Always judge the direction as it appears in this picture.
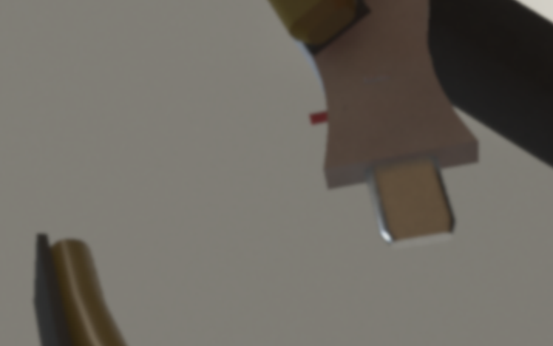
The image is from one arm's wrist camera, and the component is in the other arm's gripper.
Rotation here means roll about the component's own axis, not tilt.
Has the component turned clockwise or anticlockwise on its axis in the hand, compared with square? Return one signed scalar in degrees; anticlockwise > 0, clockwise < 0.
-25.1
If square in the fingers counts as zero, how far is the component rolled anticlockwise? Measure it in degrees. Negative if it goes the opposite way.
-25.1
